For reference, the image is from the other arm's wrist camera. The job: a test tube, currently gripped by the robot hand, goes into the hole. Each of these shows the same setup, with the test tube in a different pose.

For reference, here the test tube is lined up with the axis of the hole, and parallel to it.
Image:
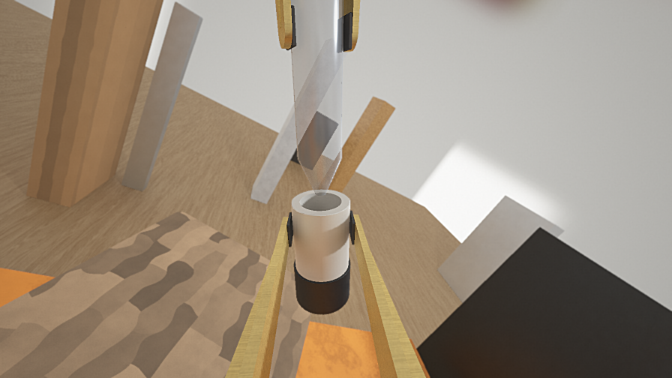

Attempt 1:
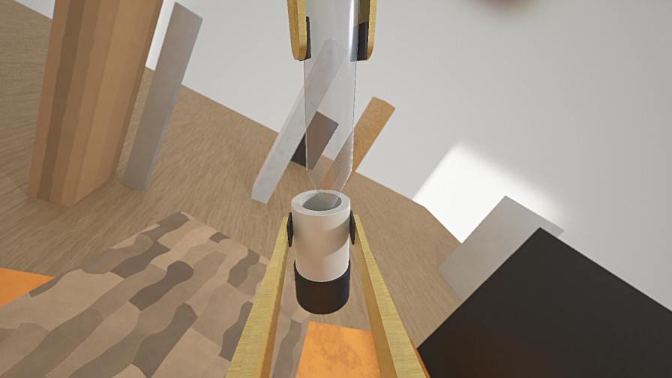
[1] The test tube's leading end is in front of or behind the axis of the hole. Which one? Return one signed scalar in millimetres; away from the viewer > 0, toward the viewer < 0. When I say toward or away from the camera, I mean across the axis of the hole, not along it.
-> -7.1

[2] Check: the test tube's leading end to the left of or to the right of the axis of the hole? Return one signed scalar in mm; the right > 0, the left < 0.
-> 4.9

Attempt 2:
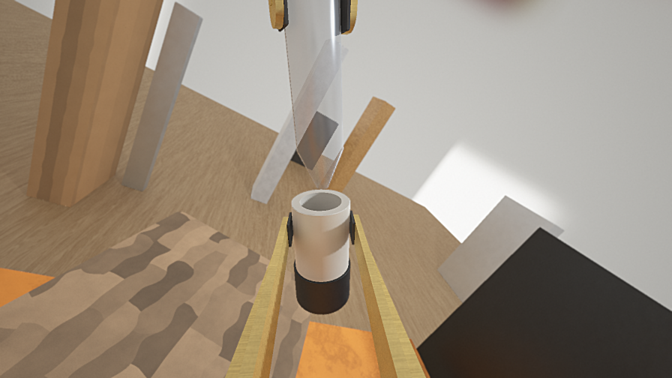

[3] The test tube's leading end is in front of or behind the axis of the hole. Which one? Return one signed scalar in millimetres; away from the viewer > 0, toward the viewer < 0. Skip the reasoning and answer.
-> -5.8

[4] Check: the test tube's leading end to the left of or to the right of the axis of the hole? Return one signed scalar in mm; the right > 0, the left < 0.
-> 1.2

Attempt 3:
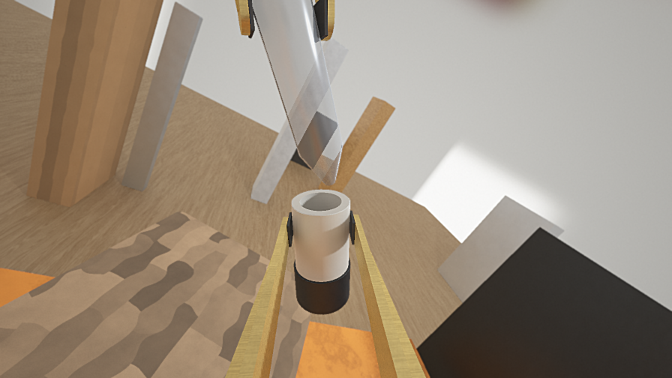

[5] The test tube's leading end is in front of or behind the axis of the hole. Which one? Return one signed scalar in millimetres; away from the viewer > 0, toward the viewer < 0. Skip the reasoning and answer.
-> 1.8

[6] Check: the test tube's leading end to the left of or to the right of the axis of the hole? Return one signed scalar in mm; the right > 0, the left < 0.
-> 6.0

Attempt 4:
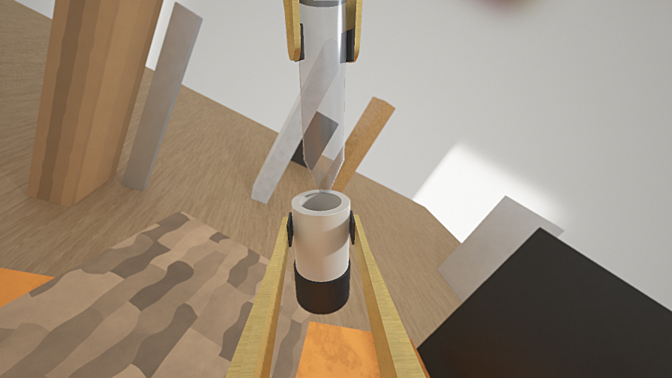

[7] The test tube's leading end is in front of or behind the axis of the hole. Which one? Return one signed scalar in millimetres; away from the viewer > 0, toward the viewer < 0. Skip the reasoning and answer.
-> 11.7

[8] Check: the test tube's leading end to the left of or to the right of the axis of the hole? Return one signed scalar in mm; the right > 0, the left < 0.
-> 2.7

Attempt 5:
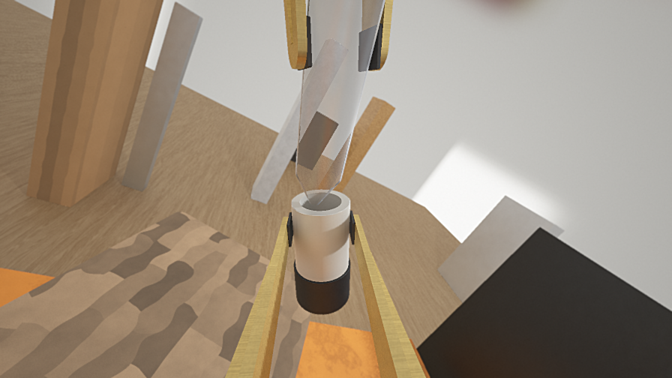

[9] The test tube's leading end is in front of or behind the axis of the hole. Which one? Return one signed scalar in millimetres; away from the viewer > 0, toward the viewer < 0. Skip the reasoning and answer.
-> -3.5

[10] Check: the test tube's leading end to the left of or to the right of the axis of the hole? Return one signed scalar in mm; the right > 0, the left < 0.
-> -4.1

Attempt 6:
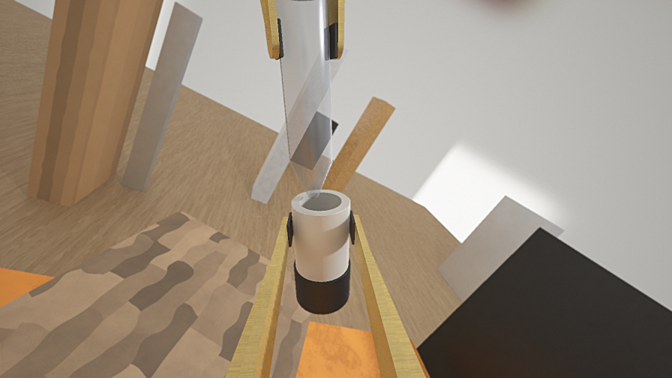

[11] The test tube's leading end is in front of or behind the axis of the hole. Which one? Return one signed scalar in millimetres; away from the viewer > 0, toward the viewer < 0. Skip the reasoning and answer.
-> 4.3

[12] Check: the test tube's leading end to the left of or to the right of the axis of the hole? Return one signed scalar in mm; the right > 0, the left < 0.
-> -4.7

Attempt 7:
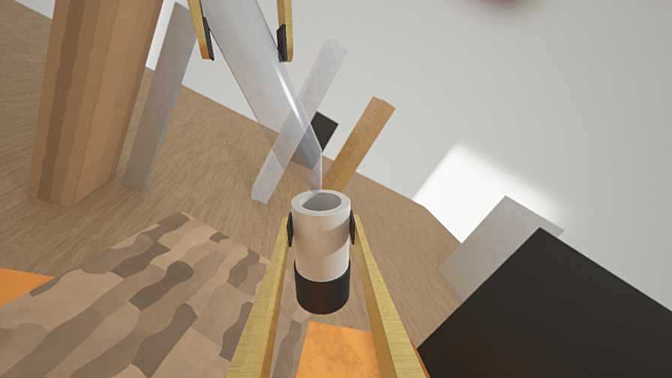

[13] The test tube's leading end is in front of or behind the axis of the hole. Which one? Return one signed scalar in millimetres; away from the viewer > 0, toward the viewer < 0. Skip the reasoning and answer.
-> 3.8

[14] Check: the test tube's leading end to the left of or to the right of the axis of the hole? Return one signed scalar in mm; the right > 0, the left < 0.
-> -2.1
